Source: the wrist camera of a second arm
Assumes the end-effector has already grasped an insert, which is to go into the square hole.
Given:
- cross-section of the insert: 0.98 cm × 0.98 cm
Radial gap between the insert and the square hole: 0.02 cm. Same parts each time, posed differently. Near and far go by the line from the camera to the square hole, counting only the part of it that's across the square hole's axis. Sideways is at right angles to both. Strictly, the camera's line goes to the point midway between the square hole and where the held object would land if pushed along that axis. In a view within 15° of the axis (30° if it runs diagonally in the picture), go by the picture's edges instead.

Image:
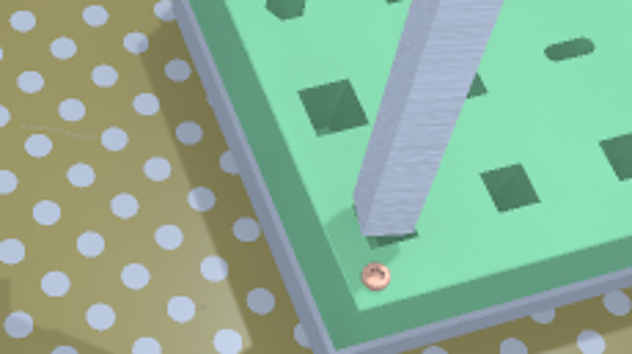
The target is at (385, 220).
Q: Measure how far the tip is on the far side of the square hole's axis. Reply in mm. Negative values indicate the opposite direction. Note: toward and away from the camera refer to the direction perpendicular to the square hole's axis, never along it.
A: -1.3

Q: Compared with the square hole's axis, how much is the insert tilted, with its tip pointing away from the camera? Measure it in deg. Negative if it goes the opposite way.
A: -4.7

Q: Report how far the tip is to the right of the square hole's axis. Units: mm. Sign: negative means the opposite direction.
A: -1.1

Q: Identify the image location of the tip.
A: (382, 214)

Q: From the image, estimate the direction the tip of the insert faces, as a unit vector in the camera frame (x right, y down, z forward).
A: [-0.01, 0.53, 0.85]

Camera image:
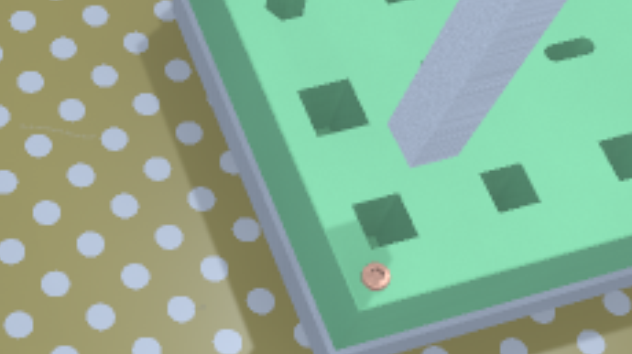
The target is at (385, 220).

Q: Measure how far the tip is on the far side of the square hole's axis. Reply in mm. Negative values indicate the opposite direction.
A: +4.9

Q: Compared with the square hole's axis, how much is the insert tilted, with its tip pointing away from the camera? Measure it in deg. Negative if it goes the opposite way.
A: -2.6

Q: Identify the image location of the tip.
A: (422, 139)

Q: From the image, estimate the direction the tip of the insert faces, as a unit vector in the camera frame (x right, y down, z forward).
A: [-0.11, 0.43, 0.89]

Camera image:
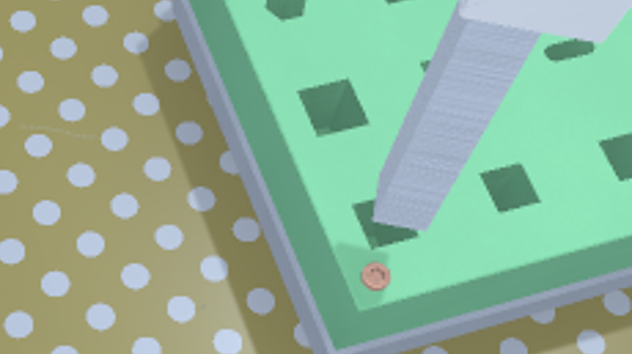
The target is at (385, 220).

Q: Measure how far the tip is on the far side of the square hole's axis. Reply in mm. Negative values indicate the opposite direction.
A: -3.9

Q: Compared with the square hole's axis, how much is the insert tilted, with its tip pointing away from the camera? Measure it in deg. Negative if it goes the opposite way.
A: +3.4

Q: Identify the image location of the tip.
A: (402, 202)

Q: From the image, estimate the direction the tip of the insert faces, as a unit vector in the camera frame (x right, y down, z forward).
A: [0.00, 0.38, 0.92]

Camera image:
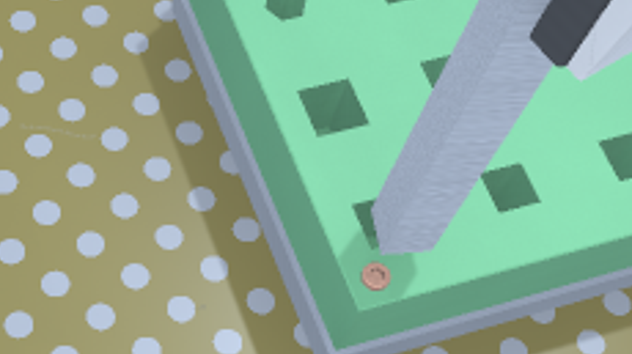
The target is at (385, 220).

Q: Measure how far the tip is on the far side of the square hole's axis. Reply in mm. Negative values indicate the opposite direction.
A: -3.2

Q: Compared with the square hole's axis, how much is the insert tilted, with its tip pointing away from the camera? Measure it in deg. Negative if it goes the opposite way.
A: 0.0

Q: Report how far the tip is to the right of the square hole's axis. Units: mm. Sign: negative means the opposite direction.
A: +3.5

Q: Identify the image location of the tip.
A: (401, 230)

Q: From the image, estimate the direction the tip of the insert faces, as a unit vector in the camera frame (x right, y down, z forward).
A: [-0.05, 0.42, 0.91]

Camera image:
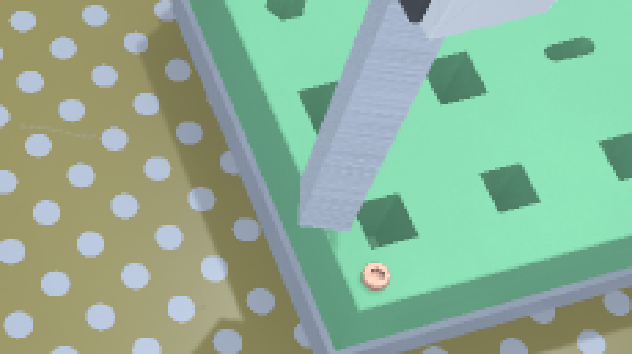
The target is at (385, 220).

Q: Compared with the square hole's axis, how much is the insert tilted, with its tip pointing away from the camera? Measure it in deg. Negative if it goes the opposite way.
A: -0.4

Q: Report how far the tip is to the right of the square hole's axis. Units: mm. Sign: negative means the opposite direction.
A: -11.7

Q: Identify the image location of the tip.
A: (324, 206)

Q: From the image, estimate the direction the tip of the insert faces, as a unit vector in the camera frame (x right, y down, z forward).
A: [-0.05, 0.43, 0.90]

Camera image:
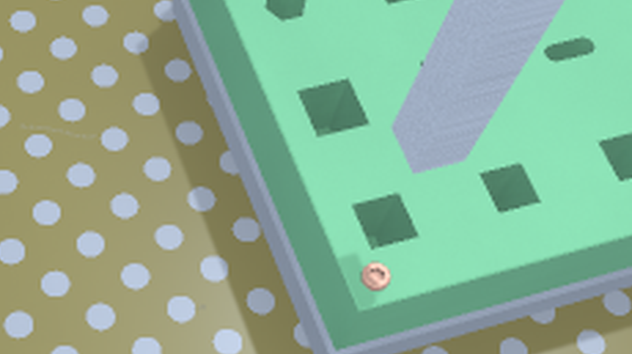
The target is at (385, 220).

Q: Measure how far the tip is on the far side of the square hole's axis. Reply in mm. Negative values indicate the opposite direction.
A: 0.0

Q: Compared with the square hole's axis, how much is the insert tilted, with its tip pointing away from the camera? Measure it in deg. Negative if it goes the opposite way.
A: 0.0

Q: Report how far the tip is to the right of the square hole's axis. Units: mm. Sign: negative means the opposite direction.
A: 0.0

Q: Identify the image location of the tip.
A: (427, 144)

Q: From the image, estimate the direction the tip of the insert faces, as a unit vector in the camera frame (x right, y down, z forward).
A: [-0.05, 0.42, 0.91]

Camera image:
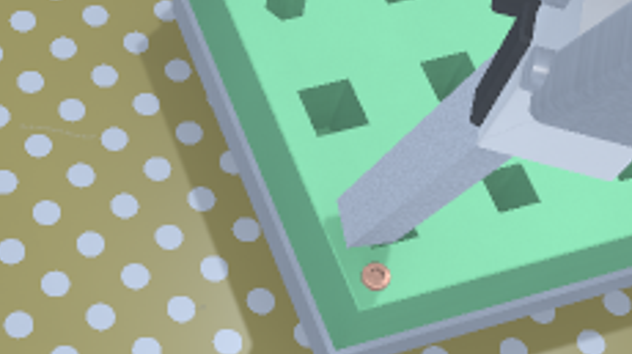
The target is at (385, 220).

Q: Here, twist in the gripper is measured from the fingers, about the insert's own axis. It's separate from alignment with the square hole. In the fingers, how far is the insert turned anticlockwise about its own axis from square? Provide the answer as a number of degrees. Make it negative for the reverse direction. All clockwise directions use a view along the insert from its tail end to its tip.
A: +27.1

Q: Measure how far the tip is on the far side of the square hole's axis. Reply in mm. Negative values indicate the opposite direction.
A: -3.7

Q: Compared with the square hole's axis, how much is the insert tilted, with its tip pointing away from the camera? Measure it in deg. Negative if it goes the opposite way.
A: +7.7

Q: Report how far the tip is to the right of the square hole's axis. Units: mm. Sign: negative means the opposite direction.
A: -3.3

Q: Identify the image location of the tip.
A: (365, 220)

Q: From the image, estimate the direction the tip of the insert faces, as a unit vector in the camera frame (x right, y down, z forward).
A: [-0.14, 0.23, 0.96]

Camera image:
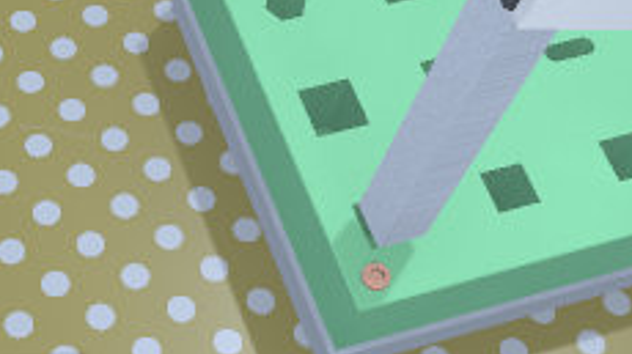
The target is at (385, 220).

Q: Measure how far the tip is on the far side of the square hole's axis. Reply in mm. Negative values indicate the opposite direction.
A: -1.4

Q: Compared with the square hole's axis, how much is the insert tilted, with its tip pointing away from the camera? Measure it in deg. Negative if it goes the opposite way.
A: -3.6

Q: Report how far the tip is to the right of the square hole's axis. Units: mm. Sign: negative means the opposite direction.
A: +1.0

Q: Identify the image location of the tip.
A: (391, 220)

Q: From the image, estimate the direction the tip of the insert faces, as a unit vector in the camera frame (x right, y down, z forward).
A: [-0.09, 0.46, 0.88]
